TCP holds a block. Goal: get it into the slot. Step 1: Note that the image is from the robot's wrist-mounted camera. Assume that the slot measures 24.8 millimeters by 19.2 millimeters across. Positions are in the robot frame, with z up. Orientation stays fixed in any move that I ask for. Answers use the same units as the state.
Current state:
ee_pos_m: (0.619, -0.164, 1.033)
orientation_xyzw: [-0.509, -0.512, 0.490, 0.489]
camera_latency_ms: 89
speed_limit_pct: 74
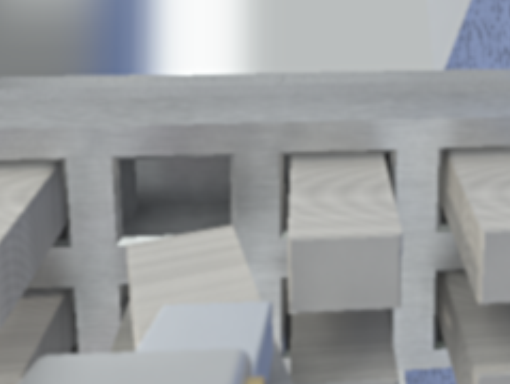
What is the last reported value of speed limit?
74%
